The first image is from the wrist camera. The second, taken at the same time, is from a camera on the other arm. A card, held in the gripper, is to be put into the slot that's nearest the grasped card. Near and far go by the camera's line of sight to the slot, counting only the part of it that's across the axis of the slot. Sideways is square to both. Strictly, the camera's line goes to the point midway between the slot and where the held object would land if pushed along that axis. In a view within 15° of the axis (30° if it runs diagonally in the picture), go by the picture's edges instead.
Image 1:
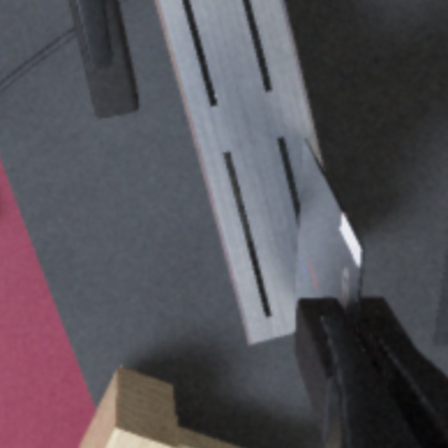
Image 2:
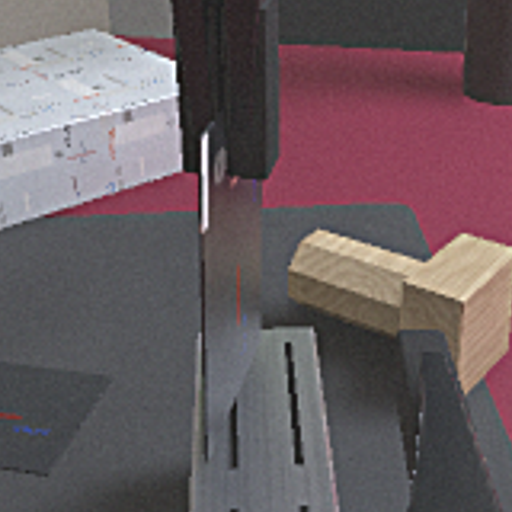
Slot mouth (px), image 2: [233, 401]
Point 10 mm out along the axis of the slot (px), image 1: [306, 235]
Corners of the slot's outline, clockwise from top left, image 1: [277, 139], [284, 137], [322, 301], [315, 303]
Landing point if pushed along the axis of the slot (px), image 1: [299, 223]
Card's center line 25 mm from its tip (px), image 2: [234, 318]
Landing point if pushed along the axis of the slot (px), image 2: [234, 401]
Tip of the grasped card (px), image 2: [234, 397]
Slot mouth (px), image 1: [300, 223]
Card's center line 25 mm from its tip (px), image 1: [312, 257]
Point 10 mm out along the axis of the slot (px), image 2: [231, 370]
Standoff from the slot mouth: 1.4 mm
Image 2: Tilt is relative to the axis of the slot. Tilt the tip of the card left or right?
Right
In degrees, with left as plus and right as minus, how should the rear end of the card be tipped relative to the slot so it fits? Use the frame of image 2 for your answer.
+2°
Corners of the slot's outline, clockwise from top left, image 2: [228, 345], [236, 345], [238, 468], [229, 469]
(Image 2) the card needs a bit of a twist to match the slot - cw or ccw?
ccw
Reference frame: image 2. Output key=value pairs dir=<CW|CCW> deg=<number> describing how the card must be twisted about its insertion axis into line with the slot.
dir=CCW deg=15
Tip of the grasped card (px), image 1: [300, 225]
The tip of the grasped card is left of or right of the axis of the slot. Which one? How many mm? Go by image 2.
0.4 mm right
